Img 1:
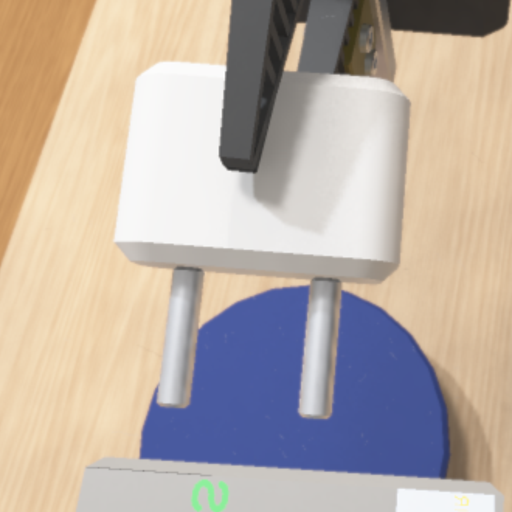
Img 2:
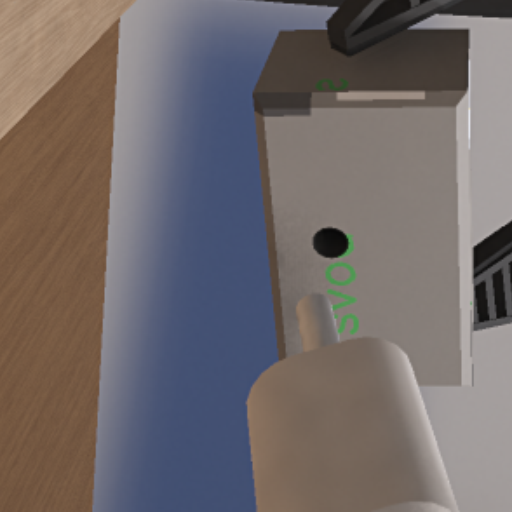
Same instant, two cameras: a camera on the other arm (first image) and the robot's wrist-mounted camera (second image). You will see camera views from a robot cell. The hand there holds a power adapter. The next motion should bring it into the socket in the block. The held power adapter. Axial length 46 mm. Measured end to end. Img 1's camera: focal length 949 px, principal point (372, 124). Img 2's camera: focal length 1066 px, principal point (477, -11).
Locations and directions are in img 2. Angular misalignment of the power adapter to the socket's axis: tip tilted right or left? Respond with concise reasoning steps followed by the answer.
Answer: Tip at (326, 366)
20 mm back along its center line: (351, 482)
If it were straight, that would be at (302, 491)
The difference has a component of 46.3 px right
At about 9.04 px/mm, that's 46.3 / 9.04 = 5.1 mm
Its tail end leans asin(5.1 / 20) = 15° that way, so its tip points left
Final answer: left
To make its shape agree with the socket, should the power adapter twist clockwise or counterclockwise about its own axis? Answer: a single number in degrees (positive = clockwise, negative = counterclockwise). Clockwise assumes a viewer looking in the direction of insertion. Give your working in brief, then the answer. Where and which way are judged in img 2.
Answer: Across its tip, its midline runs from (310, 371) to (342, 361)
Matched to the socket, that would run from (310, 369) to (342, 363)
So it's rolled about 7° counterclockwise
Final answer: 7
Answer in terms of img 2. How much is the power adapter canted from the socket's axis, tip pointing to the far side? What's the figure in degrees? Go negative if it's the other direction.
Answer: 5
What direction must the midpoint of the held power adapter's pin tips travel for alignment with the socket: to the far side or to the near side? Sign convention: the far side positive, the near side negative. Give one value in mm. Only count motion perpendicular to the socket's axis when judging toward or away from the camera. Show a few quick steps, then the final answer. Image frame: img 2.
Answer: Img 2: tip at (326, 366), socket at (334, 302)
Img 1: tip at (243, 412), socket at (254, 487)
Let g be the gap along the axis, d the offset away from img 2's camera, and s the offset to the right in img 2
s ≈ 0.6 mm
In img 2 it looks 7.9 mm out along the axis: 0.62 g + 0.79 d = 7.9
In img 1 it looks 9.2 mm out along the axis: 0.99 g - 0.05 d + 0.11 s = 9.2
Solving: g = 9.4 mm, d = 2.7 mm
Final answer: -2.7
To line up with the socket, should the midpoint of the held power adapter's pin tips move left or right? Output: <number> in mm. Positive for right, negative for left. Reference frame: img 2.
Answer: -0.6
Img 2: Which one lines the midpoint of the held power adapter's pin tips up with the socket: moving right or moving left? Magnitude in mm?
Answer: left, 0.6 mm
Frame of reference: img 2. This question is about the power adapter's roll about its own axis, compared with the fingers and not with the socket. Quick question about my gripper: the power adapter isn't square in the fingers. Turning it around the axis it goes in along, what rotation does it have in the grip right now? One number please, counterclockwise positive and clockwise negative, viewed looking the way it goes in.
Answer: 8°
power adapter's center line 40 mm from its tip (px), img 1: (273, 121)
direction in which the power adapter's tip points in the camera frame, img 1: [-0.08, 0.97, -0.23]
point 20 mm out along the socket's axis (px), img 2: (313, 410)
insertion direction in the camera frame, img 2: [0.00, -0.36, 0.93]
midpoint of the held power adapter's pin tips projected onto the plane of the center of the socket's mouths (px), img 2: (335, 319)
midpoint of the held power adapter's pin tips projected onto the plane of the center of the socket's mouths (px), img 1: (233, 485)
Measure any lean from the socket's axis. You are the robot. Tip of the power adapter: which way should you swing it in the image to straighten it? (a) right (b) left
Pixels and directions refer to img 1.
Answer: b
